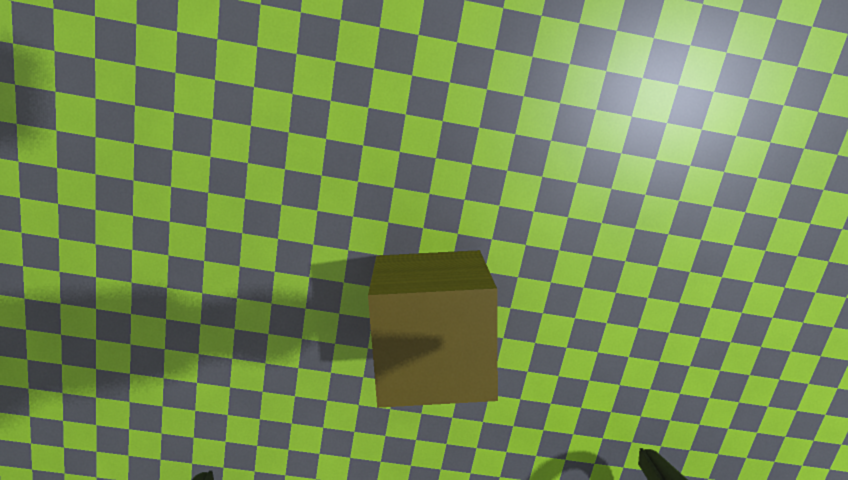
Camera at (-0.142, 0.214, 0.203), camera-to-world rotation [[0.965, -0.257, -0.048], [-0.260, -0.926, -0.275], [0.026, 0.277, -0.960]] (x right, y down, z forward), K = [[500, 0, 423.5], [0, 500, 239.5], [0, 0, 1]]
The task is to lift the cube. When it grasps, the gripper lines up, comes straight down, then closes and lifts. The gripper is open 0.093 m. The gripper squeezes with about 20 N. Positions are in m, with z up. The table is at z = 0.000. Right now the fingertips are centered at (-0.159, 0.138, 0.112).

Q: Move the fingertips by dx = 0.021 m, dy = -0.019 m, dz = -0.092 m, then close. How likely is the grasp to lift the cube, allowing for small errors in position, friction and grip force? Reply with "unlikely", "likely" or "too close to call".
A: likely

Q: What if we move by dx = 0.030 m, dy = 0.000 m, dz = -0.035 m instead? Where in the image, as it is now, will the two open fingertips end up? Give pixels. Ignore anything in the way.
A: (360, 361) and (687, 345)

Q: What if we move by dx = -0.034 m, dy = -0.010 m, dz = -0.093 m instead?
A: (230, 348) and (460, 337)

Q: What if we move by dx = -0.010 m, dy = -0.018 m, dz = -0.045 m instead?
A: (258, 427) and (552, 412)

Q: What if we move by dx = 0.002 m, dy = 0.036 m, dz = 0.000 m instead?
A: (158, 331) and (625, 308)

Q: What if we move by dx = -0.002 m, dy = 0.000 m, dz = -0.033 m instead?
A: (253, 392) and (581, 376)

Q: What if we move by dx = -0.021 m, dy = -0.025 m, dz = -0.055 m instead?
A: (244, 432) and (519, 418)
